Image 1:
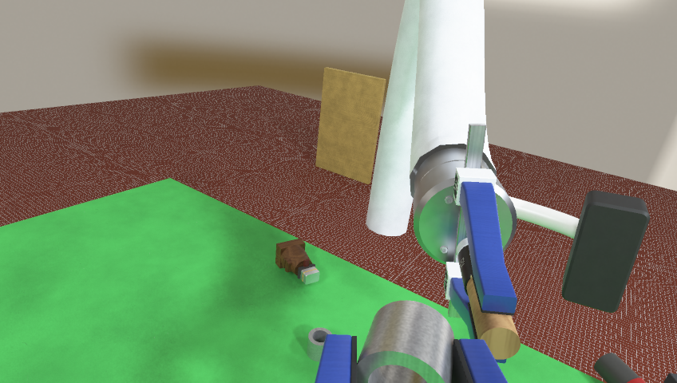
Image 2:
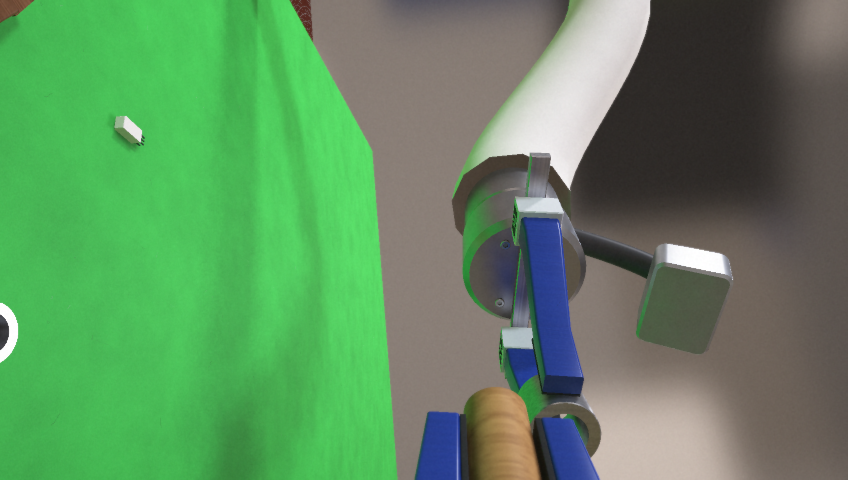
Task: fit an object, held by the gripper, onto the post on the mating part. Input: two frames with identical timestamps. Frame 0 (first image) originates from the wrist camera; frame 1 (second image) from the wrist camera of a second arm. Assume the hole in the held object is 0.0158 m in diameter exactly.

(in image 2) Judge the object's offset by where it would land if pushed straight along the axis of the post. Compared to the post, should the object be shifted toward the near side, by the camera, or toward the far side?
Toward the near side, 40.4 mm.
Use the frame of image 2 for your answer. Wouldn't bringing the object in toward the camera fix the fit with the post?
Yes
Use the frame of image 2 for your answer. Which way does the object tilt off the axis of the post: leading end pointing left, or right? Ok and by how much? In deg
Right, 3°
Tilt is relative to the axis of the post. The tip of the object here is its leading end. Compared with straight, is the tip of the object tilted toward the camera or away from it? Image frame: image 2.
The tip is tilted 8° toward the camera.
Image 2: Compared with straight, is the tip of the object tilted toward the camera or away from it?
The tip is tilted 8° toward the camera.
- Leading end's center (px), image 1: (412, 334)
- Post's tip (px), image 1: (499, 343)
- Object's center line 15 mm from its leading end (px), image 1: (403, 373)
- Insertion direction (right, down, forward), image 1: [0.17, -0.34, 0.93]
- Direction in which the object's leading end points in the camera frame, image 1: [0.31, -0.35, 0.89]
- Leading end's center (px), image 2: (563, 436)
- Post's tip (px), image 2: (495, 413)
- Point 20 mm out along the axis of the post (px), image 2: (489, 364)
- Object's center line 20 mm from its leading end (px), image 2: (550, 403)
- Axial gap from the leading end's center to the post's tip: 33.8 mm
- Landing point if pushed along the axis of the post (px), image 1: (411, 273)
